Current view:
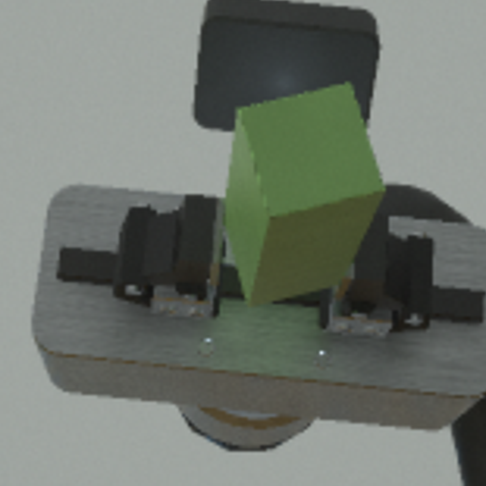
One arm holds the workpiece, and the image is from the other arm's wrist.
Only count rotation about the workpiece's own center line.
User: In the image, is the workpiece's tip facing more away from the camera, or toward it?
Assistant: Toward
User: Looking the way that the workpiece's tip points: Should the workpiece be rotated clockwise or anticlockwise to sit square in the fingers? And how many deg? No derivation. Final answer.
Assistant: Anticlockwise, 21°
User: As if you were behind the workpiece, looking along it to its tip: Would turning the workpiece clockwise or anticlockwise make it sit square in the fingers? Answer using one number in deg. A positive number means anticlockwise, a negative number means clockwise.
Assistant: 21
